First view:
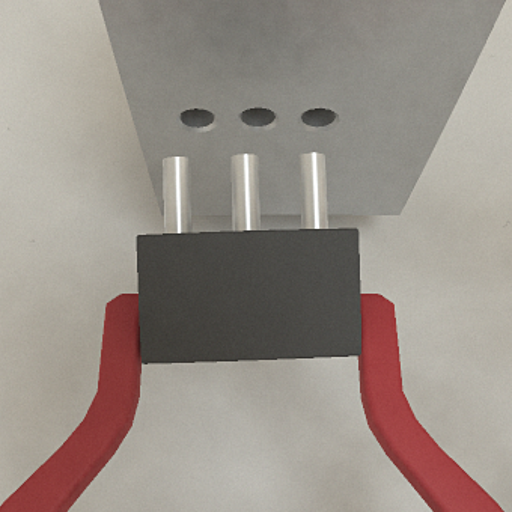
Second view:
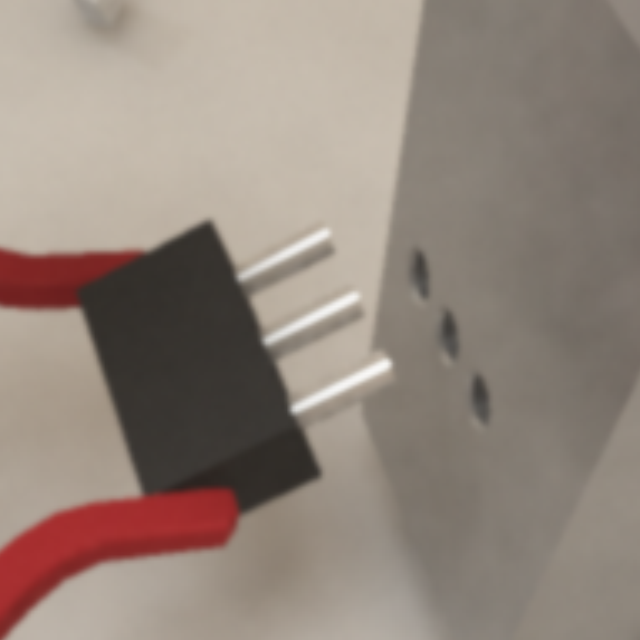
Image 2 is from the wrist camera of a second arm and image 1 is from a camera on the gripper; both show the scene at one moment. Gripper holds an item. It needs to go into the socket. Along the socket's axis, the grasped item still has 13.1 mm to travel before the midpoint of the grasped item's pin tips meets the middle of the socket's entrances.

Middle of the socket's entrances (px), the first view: (257, 119)
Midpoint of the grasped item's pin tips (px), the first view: (244, 156)
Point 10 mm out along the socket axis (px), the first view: (258, 162)
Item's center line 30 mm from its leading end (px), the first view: (249, 326)
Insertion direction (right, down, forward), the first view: [-0.01, -0.96, 0.28]
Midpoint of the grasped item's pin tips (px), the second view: (358, 299)
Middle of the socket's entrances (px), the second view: (446, 337)
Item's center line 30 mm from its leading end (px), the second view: (160, 399)
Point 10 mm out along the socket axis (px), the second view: (379, 350)
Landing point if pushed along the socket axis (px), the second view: (449, 282)
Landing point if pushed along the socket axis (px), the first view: (243, 97)
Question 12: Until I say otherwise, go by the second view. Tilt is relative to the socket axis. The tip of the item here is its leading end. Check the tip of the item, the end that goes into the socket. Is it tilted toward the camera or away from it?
Toward the camera
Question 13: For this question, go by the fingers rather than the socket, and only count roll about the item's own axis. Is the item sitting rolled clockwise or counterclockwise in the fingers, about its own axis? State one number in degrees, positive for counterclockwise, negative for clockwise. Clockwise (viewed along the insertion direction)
-2
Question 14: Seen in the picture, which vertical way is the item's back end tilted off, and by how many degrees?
Down, 15°
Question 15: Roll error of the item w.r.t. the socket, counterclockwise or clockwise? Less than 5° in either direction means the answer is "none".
none
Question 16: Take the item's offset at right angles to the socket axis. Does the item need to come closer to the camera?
No.
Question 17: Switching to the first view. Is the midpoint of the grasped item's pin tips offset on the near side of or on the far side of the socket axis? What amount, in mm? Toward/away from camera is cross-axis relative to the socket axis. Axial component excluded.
Near side, 7.4 mm
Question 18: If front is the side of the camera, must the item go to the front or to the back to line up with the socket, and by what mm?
To the back, 7.4 mm.
